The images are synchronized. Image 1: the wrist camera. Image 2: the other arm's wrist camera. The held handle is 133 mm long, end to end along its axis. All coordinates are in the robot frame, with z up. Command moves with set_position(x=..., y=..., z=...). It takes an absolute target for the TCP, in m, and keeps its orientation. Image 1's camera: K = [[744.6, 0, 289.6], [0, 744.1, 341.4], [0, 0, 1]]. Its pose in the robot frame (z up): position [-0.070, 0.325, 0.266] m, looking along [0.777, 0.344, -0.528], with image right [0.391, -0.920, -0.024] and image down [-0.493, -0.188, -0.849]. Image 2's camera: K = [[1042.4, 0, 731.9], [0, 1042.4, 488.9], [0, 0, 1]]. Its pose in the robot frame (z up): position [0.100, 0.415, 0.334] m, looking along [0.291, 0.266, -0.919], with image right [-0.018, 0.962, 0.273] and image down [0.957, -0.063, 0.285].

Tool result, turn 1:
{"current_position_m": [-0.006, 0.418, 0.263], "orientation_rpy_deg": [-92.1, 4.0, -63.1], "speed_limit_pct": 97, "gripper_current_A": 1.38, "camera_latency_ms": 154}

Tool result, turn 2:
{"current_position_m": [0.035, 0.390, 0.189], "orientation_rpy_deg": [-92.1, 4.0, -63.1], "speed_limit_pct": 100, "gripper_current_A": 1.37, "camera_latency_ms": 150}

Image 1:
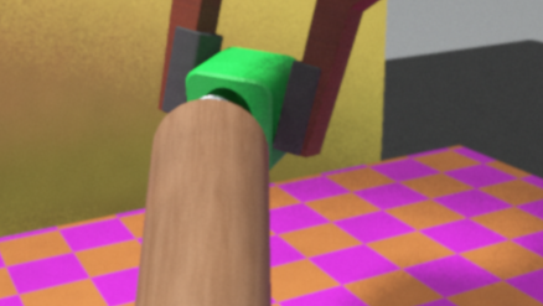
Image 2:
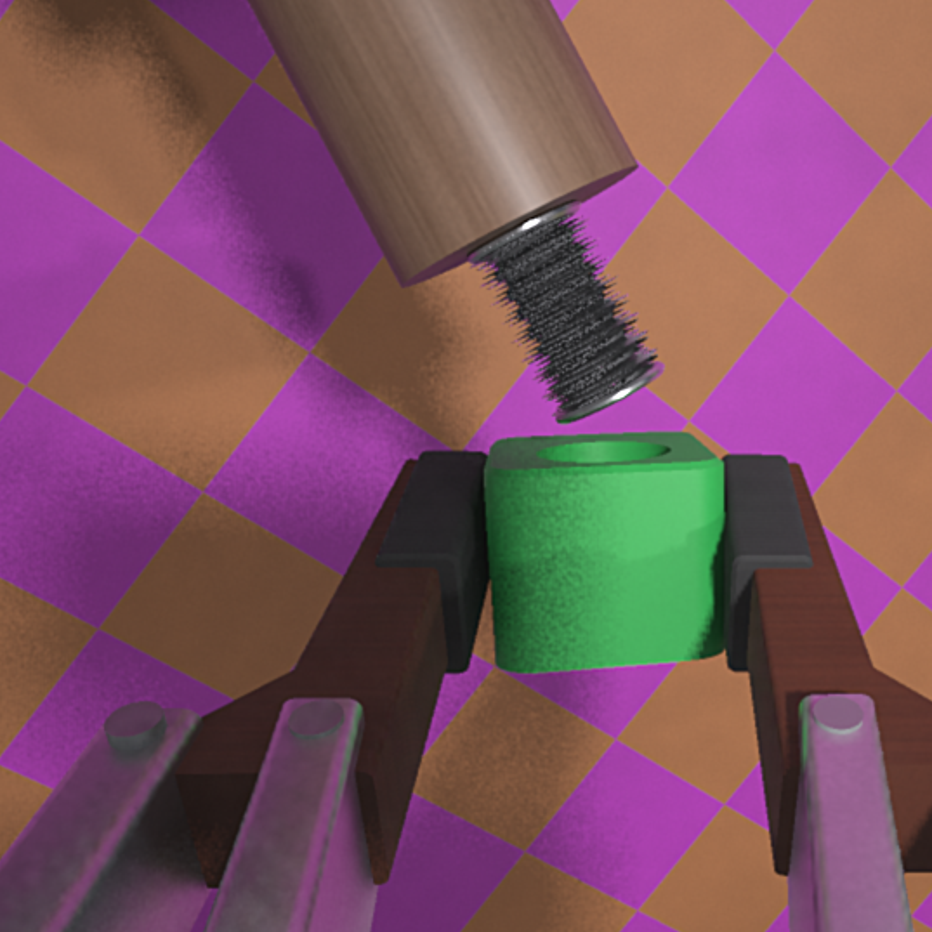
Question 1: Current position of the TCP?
[0.035, 0.390, 0.189]
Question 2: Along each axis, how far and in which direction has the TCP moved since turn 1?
[0.041, -0.028, -0.074]
